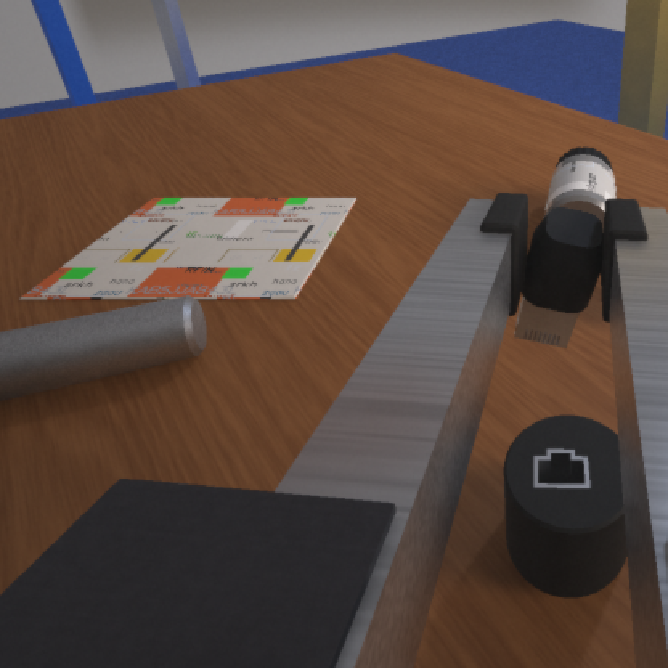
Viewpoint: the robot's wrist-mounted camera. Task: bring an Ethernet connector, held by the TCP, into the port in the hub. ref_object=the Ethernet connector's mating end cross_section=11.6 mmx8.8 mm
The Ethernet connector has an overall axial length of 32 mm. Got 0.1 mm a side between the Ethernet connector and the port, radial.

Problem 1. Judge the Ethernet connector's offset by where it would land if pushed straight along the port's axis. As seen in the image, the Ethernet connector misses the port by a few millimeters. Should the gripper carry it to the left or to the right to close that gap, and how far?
To the right, 5.4 mm

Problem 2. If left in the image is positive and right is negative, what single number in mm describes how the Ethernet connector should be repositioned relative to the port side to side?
-5.4 mm

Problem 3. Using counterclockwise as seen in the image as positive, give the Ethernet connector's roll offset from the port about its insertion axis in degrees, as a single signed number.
-5

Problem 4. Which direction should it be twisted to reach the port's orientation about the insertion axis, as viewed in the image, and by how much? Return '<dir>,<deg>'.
counterclockwise,5

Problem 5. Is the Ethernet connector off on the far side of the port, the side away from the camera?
Yes

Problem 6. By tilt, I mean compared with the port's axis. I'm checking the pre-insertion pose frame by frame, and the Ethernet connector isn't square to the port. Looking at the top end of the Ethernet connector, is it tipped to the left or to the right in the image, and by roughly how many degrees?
To the right, about 11°

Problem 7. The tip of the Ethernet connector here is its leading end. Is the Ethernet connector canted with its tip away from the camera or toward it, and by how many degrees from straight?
Tip away from the camera, 13°

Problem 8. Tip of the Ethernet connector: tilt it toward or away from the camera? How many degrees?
Toward, 13°
